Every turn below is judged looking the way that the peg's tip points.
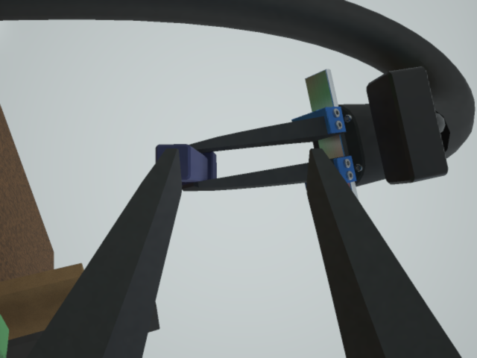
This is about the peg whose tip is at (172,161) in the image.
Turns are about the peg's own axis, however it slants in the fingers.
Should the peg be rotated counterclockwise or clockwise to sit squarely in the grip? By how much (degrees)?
clockwise, 11°
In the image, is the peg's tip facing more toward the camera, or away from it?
toward
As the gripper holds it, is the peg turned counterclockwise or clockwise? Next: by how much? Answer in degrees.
counterclockwise, 11°
